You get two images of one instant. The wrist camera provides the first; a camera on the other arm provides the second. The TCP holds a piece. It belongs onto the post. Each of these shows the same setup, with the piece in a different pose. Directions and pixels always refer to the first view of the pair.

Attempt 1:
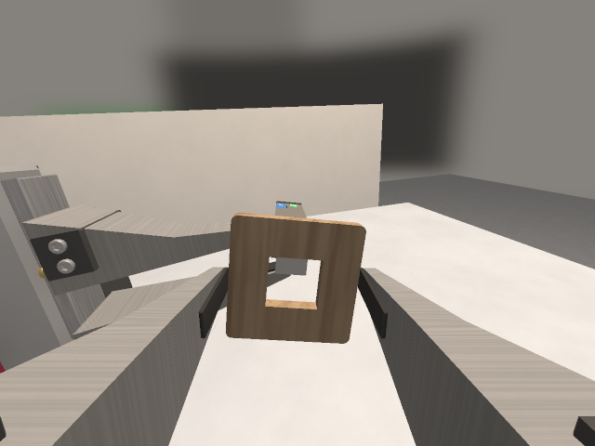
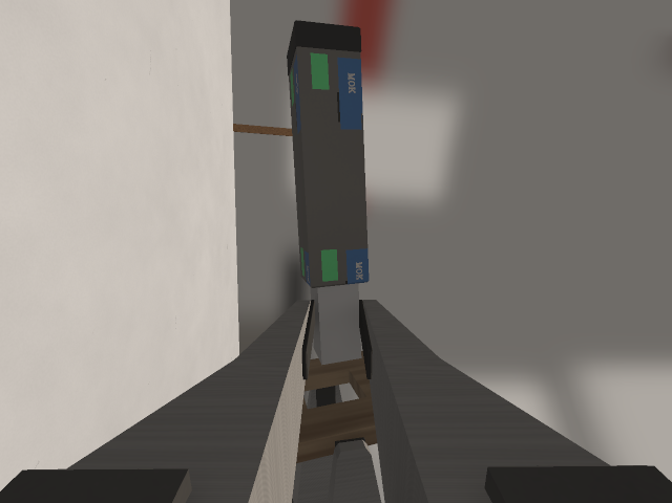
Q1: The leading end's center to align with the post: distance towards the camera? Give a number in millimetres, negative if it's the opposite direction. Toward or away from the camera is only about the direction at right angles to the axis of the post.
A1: +3
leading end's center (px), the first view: x=293, y=277
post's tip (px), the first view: x=292, y=259
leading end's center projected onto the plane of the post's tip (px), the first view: x=292, y=266

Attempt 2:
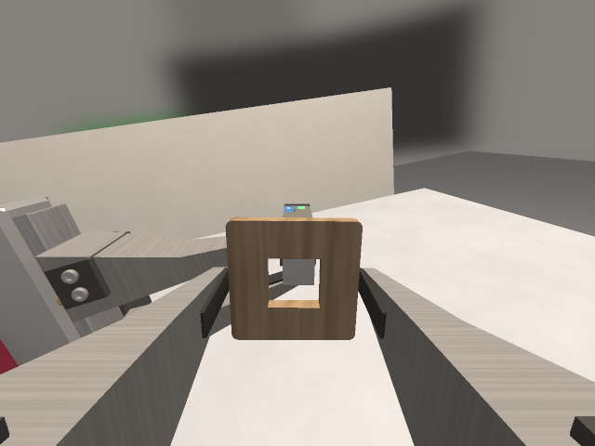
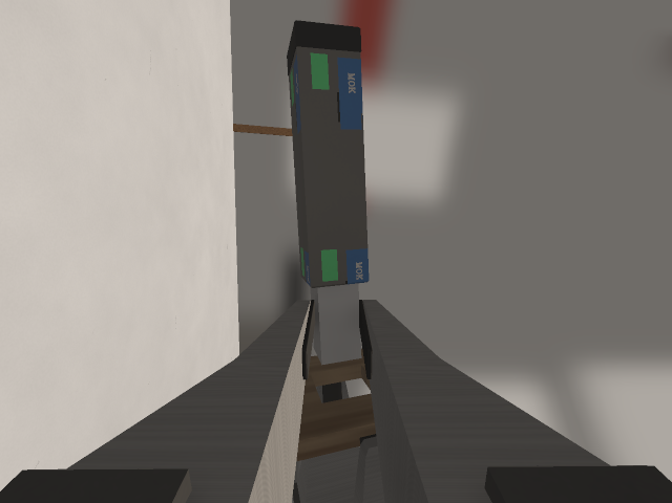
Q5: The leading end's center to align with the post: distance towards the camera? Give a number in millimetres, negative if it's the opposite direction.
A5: -2
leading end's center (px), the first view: x=293, y=277
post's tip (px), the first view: x=298, y=270
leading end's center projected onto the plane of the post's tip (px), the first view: x=294, y=267

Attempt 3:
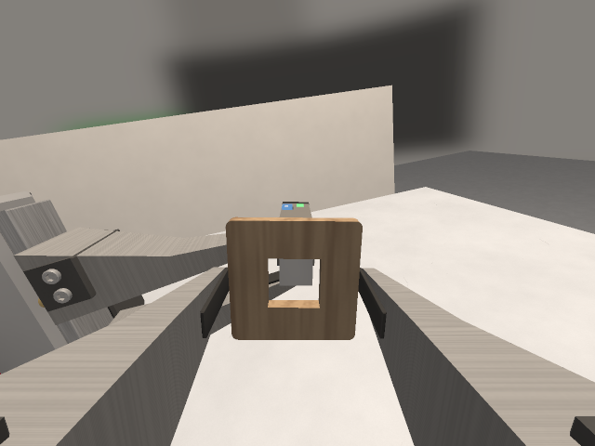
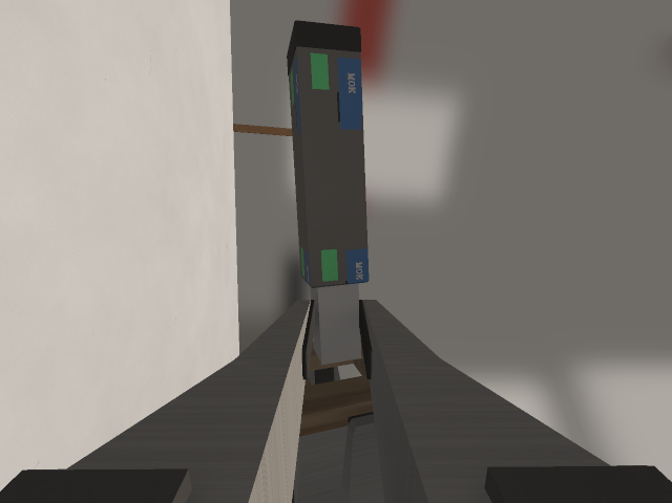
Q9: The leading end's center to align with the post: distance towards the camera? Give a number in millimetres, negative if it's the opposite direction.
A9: +1
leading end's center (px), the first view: x=293, y=277
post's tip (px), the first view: x=296, y=270
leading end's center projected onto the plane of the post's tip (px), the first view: x=293, y=273
